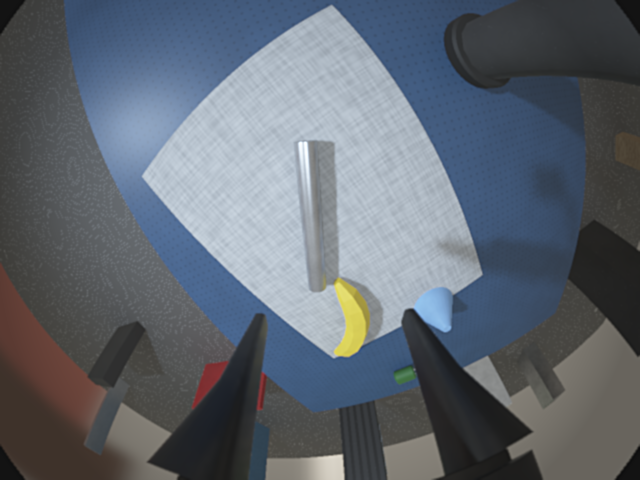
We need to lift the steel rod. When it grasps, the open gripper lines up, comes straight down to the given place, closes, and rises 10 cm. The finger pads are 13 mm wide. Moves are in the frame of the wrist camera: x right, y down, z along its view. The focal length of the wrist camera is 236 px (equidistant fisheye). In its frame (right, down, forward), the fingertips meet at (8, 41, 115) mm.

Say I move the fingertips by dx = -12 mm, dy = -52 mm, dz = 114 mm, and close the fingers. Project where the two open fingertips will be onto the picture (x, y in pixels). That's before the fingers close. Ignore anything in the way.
(280, 228) and (352, 227)

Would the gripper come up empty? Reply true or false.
true
